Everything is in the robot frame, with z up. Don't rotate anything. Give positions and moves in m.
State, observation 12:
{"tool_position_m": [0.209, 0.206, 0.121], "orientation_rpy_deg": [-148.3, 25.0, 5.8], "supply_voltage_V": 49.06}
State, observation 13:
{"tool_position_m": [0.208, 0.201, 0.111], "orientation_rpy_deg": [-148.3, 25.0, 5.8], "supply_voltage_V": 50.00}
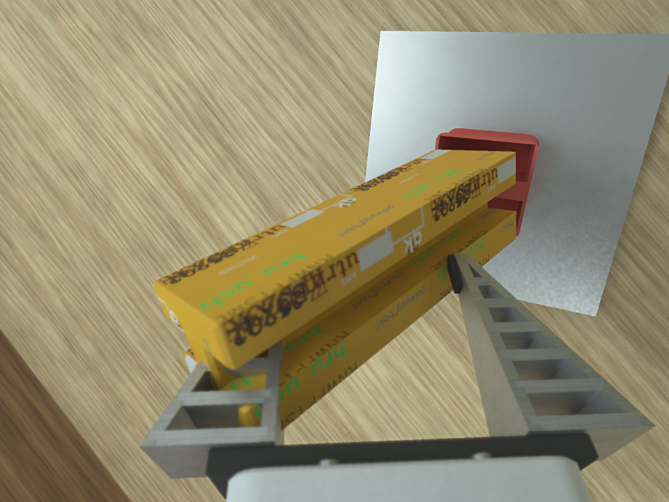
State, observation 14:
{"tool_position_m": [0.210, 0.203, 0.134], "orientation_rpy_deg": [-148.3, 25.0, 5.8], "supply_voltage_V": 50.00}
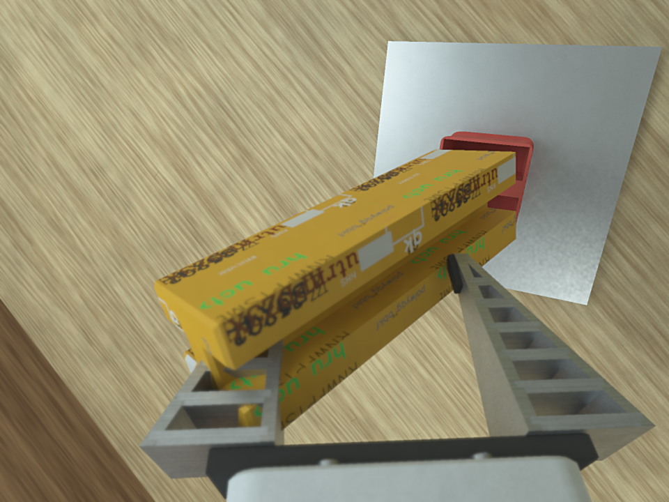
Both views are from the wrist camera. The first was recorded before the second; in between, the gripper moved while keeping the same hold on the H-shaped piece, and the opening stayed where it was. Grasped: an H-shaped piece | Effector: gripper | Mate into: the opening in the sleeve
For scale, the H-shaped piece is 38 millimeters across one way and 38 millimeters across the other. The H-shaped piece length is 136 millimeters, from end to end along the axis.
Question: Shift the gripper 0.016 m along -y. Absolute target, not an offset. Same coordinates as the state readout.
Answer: [0.210, 0.187, 0.134]
